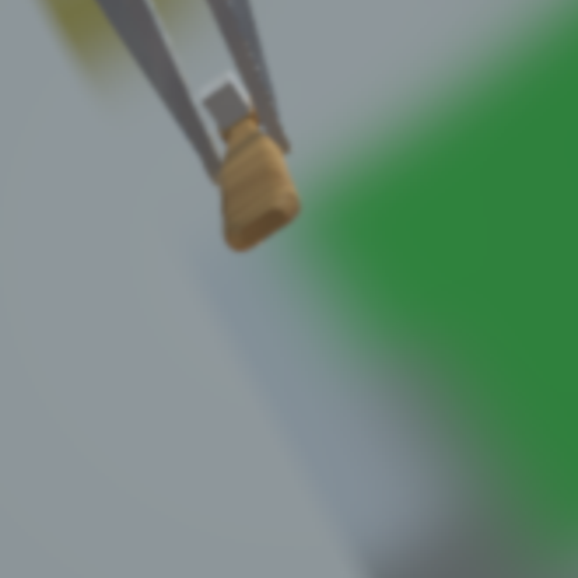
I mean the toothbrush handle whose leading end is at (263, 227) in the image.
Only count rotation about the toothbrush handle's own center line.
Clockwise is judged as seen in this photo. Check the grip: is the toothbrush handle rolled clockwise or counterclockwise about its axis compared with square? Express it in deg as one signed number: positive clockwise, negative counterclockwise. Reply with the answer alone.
-10
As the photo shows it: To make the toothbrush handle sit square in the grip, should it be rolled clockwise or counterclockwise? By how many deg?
clockwise, 10 deg
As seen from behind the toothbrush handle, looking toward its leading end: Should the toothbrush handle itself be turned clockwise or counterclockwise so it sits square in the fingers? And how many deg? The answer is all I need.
counterclockwise, 10 deg
